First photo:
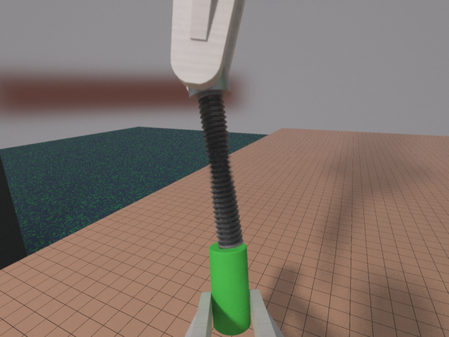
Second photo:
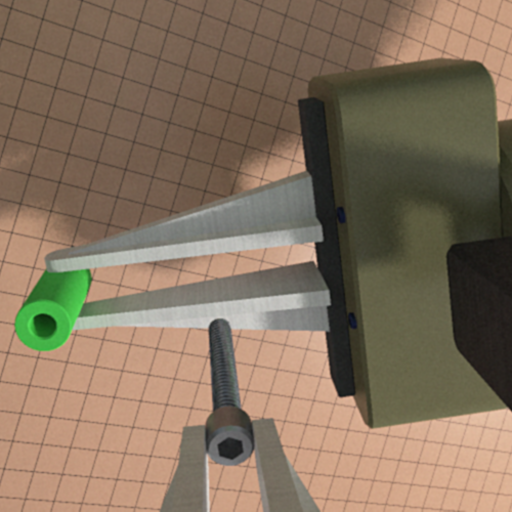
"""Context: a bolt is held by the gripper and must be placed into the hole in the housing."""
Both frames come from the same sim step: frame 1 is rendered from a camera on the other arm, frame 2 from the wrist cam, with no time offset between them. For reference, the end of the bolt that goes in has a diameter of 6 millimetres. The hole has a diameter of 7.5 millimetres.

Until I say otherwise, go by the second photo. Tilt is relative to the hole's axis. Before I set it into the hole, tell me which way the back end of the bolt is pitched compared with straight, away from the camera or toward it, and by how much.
Away from the camera by 4°
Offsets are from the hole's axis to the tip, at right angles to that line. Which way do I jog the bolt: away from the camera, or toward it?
away
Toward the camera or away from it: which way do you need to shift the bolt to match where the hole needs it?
Away
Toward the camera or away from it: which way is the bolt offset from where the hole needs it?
Toward
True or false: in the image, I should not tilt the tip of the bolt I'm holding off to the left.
True
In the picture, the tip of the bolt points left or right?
left
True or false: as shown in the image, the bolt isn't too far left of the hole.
True
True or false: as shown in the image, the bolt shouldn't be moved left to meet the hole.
False
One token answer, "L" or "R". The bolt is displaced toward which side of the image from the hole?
R
